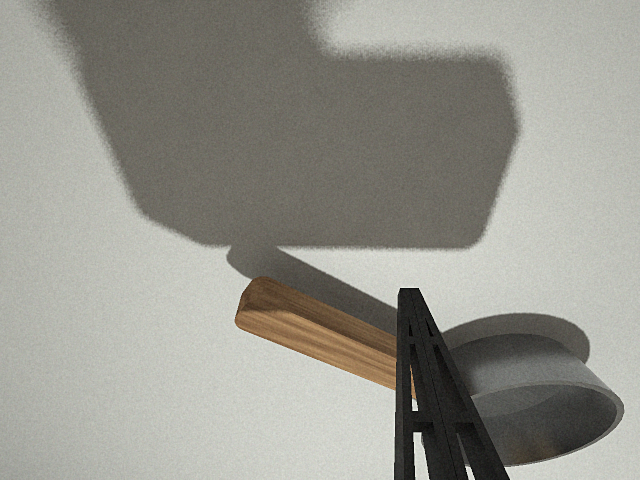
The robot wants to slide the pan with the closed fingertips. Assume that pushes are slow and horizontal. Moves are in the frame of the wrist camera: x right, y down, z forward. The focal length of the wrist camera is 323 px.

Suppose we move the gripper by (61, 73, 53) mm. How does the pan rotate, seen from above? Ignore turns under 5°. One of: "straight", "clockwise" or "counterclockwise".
straight
